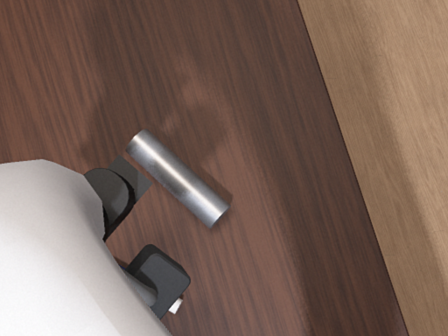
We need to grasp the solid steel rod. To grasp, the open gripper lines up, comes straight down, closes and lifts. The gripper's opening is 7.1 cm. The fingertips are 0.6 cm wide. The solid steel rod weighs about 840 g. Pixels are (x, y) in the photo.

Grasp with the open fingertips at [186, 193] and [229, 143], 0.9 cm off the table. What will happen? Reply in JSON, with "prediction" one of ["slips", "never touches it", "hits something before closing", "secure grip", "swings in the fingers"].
{"prediction": "hits something before closing"}
